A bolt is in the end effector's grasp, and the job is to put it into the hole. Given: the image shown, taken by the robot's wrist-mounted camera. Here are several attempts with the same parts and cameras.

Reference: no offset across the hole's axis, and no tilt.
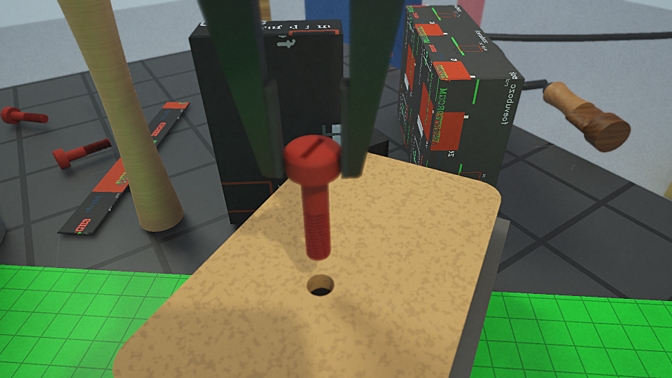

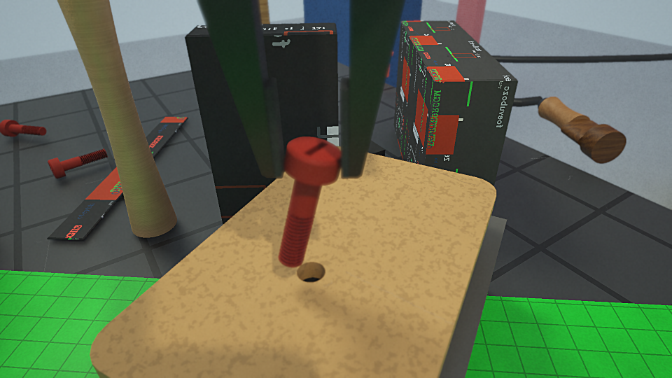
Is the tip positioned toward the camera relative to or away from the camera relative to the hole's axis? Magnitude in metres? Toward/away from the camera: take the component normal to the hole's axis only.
0.0026 m toward
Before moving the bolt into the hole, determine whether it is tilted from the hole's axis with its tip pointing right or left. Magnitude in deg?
14 degrees left
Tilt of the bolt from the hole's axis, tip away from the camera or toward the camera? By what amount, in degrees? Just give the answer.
1 degree toward
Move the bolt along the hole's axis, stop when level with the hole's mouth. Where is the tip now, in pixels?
(292, 281)
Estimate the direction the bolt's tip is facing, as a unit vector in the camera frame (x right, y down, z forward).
[-0.23, 0.84, 0.49]

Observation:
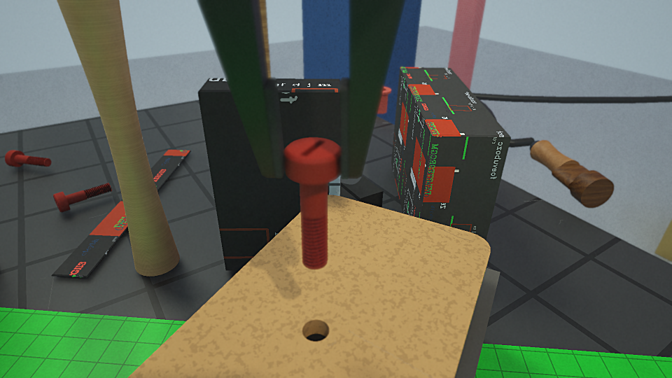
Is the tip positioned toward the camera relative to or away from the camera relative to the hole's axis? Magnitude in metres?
0.0002 m toward
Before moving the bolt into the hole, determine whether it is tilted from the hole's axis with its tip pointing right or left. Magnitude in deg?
0 degrees
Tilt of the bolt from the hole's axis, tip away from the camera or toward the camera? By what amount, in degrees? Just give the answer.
0 degrees
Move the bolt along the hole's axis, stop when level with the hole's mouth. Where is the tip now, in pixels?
(316, 330)
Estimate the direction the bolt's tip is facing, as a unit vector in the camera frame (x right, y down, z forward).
[-0.01, 0.86, 0.50]

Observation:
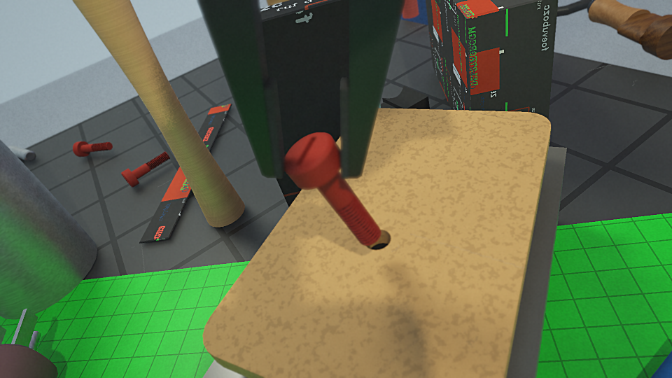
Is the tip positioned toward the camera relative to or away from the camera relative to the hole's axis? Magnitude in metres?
0.0063 m toward
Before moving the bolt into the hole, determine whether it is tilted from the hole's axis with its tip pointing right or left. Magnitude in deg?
15 degrees right
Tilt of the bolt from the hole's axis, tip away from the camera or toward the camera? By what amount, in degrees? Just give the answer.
1 degree away
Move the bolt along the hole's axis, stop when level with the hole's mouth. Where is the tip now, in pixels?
(377, 258)
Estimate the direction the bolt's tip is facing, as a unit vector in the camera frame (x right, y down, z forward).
[0.48, 0.64, 0.60]

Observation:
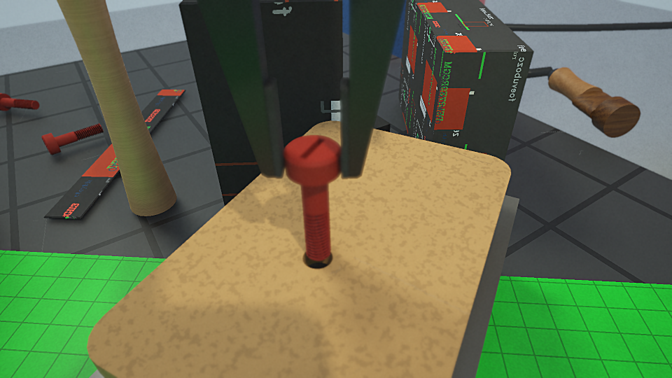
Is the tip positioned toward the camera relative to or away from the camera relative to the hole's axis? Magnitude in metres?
0.0016 m away
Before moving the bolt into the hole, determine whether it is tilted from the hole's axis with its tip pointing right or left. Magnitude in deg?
0 degrees
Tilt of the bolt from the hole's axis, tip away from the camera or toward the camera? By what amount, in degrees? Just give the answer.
0 degrees
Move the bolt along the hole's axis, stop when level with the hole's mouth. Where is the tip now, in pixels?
(318, 252)
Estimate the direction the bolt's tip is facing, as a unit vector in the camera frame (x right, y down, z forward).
[0.01, 0.80, 0.60]

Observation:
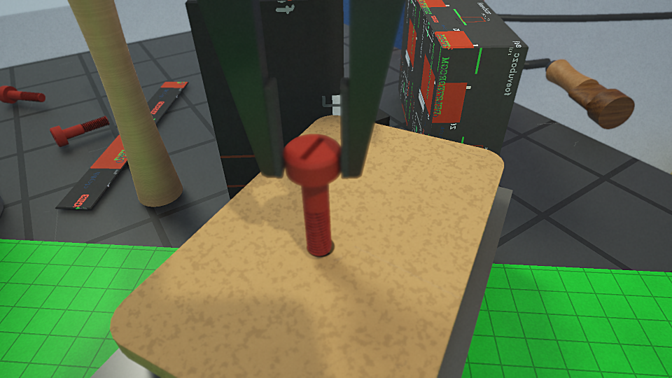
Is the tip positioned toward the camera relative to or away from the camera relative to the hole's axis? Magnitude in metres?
0.0032 m toward
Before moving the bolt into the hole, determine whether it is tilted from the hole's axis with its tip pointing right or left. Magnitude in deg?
0 degrees
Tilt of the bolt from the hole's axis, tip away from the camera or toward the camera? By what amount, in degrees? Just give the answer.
2 degrees away
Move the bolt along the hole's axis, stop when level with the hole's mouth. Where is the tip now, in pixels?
(319, 256)
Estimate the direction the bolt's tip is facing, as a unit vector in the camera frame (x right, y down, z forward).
[0.02, 0.76, 0.65]
